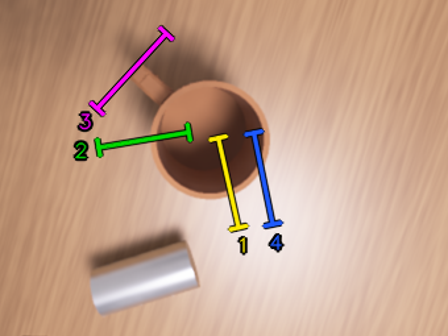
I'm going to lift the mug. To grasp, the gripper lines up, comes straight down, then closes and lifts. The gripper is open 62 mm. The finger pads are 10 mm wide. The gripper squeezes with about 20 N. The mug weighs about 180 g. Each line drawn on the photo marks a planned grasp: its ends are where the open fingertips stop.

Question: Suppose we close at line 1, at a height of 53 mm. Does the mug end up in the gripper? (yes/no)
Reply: yes
